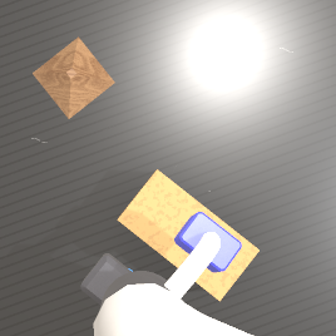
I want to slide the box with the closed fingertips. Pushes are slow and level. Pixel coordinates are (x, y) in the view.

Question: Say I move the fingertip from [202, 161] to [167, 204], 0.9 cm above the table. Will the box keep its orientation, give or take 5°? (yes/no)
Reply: no
